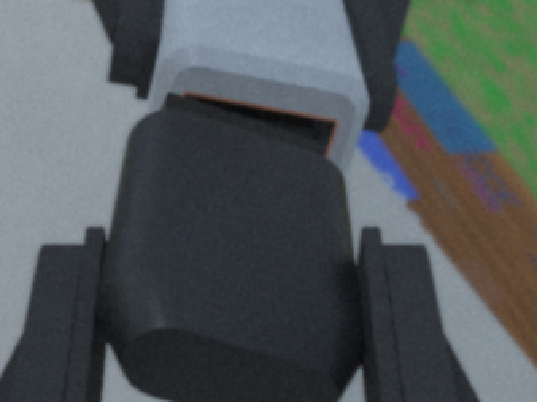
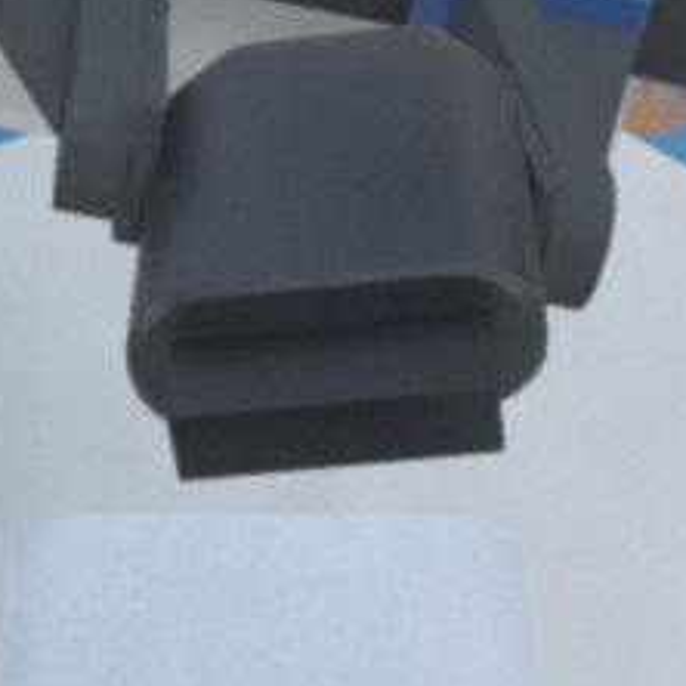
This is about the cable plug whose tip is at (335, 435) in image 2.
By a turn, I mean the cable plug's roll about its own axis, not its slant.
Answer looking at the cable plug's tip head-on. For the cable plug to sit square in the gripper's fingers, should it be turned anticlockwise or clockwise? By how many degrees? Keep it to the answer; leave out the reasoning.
21° clockwise
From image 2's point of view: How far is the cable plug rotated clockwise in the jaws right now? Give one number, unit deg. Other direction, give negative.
-21
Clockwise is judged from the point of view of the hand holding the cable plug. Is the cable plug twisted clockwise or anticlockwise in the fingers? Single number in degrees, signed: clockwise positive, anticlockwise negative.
21
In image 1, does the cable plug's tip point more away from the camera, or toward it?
Away
